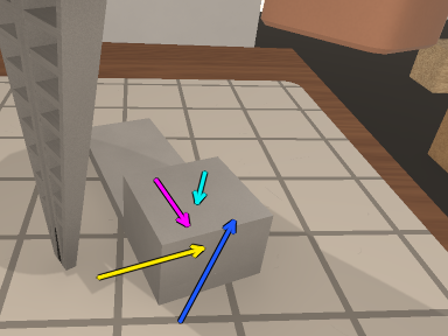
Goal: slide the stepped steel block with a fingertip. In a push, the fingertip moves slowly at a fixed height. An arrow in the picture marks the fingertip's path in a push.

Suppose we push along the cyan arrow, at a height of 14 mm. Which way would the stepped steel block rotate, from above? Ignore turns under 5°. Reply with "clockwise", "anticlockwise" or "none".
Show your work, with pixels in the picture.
The push goes from (204, 172) to (197, 202).
In the picture, it goes mostly down.
The center of mass is at (169, 199).
The push's line passes right of the center of mass.
Pushing down, right of the center of mass, turns it clockwise.
Answer: clockwise
